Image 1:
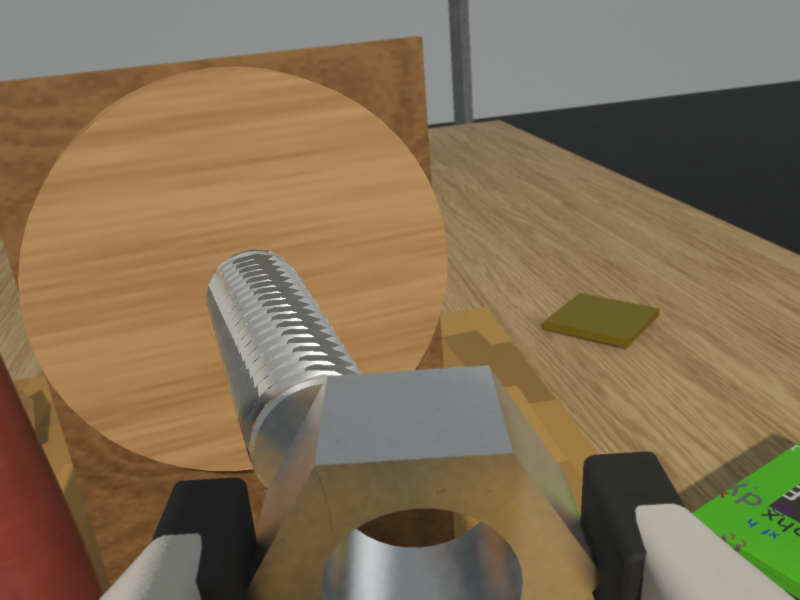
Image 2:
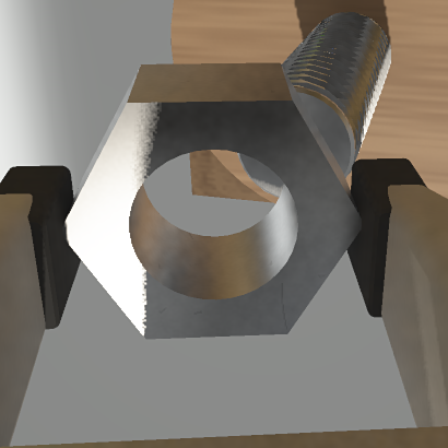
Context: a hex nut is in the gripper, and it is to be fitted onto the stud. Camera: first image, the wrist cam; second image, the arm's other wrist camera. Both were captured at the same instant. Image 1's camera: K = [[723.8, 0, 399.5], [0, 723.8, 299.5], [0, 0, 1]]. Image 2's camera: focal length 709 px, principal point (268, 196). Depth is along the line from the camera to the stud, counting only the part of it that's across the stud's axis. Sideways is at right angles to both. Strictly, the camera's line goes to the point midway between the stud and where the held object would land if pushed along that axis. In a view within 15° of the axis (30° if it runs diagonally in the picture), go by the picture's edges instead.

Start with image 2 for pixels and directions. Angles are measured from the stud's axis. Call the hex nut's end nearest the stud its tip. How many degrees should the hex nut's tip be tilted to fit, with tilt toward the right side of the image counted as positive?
18.1°
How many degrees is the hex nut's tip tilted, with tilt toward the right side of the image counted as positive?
-18.1°
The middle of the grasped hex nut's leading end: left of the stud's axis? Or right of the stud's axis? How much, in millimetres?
left, 11 mm
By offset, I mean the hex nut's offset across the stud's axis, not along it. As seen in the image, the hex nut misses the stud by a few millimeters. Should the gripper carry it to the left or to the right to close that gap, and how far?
To the right, 11 mm
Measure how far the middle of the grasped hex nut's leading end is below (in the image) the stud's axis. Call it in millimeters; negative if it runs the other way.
0
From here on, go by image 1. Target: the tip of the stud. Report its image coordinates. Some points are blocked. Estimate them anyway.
(321, 443)
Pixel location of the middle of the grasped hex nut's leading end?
(415, 483)
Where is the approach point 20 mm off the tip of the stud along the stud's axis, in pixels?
(355, 518)
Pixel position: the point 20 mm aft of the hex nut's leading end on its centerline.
(422, 586)
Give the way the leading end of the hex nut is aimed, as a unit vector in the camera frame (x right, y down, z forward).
[-0.02, -0.40, 0.92]
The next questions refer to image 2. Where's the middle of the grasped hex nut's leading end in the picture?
(214, 173)
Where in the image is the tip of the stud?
(293, 147)
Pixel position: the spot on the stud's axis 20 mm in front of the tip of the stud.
(267, 191)
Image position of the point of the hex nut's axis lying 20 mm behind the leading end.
(214, 227)
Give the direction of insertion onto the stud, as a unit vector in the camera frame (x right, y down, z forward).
[0.24, -0.42, 0.87]
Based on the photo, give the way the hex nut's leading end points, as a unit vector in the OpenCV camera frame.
[-0.07, -0.42, 0.90]
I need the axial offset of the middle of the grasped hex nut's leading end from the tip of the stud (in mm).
16 mm
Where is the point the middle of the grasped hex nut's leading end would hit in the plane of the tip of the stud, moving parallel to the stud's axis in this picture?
(239, 141)
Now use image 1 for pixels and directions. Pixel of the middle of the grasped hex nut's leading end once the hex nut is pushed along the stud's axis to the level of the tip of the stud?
(382, 429)
